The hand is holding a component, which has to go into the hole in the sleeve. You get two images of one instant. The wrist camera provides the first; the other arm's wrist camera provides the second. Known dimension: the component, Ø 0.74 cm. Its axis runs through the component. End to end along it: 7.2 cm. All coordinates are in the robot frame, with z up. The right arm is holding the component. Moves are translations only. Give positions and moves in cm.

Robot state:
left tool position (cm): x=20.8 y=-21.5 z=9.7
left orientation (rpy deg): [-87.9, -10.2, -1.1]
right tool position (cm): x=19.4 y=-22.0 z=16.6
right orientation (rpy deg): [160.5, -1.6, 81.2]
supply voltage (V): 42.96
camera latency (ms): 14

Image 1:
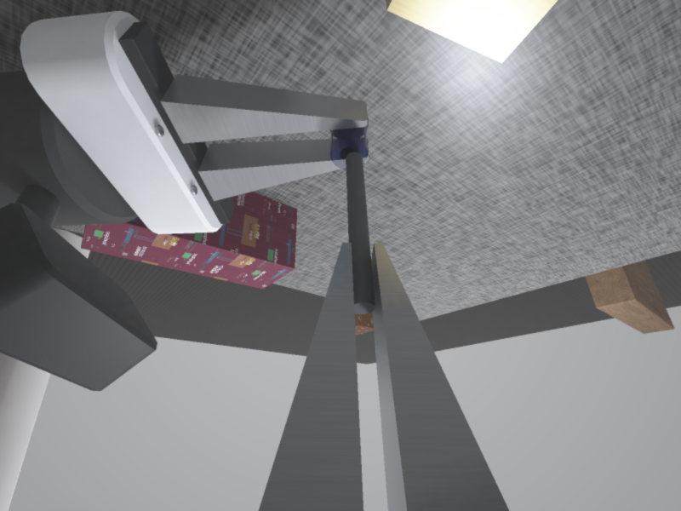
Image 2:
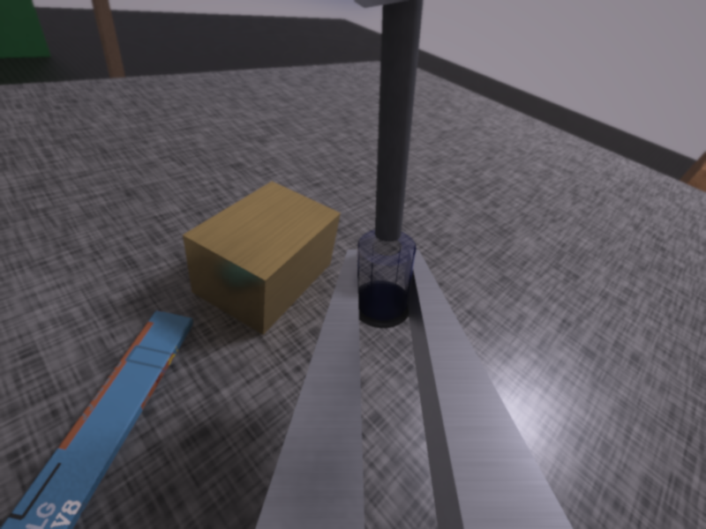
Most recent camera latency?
14 ms
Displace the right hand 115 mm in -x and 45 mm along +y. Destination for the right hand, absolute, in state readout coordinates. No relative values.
x=7.9 y=-17.5 z=16.6
